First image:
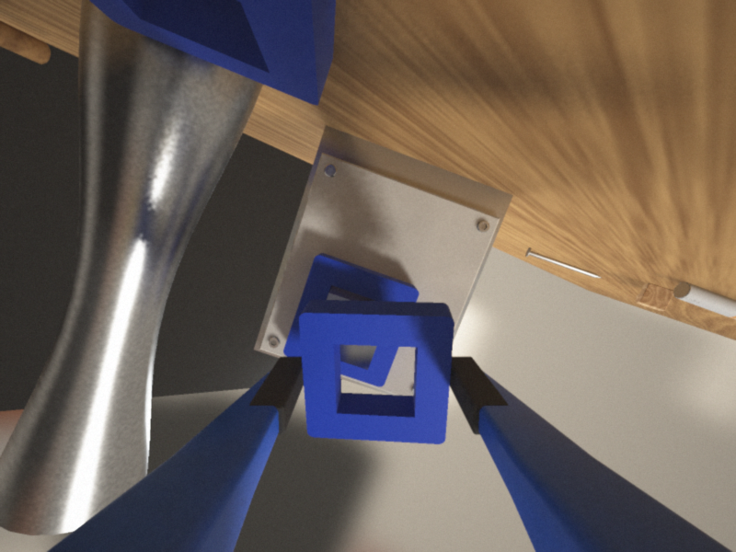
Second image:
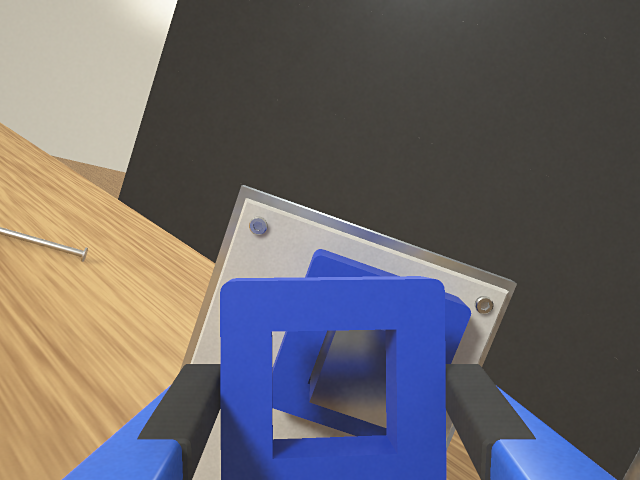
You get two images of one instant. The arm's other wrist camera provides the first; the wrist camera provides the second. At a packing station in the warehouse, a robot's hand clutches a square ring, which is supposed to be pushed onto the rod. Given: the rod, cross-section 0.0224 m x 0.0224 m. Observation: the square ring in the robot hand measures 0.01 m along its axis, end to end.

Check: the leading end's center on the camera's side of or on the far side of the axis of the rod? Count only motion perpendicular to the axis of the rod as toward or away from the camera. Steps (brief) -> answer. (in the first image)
The first image: leading end at (377, 362), rod at (348, 332)
The second image: leading end at (329, 379), rod at (370, 375)
Let g be the gap along the axis, d the offset away from the first image's camera, and s the offset to the right in the first image
s ≈ 10.0 mm
In the first image it looks 7.9 mm out along the axis: 0.31 g + 0.94 d - 0.12 s = 7.9
In the second image it looks -0.8 mm out along the axis: 0.4 g - 0.88 d - 0.25 s = -0.8
Solving: g = 14.8 mm, d = 4.8 mm
Answer: far side
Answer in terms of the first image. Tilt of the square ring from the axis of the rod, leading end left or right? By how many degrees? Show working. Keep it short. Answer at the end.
Leading end at (377, 362)
10 mm back along its center line: (375, 381)
If it were straight, that would be at (378, 376)
The difference has a component of 2.5 px left
At about 3.47 px/mm, that's 2.5 / 3.47 = 0.7 mm
Its back end leans asin(0.7 / 10) = 4° that way, so its leading end points right
Answer: right, 4°
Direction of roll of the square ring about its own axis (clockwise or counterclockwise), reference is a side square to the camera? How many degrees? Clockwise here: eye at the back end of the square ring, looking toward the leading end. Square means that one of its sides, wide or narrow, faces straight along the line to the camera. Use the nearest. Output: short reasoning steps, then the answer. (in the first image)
Across its leading end, its midline runs from (311, 360) to (445, 365)
Square to the camera, that would run from (311, 355) to (444, 370)
So it's rolled about 5° counterclockwise
Answer: counterclockwise, 5°
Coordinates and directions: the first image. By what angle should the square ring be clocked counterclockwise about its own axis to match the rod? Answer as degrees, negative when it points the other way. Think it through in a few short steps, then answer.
Across its leading end, its midline runs from (311, 360) to (445, 365)
Matched to the rod, that would run from (313, 340) to (439, 384)
So it's rolled about 20° counterclockwise
Answer: -20
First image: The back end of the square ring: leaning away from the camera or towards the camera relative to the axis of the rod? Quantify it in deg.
away, 10°
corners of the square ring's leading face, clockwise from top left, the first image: (307, 298), (449, 302), (441, 421), (314, 414)
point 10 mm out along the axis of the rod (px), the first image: (347, 341)
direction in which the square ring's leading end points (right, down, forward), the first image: [0.08, -0.31, 0.95]
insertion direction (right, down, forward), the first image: [0.00, -0.15, 0.99]
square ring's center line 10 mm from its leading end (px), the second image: (335, 393)
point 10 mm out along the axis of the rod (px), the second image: (374, 393)
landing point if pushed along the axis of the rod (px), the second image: (328, 353)
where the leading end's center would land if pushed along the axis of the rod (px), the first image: (376, 346)
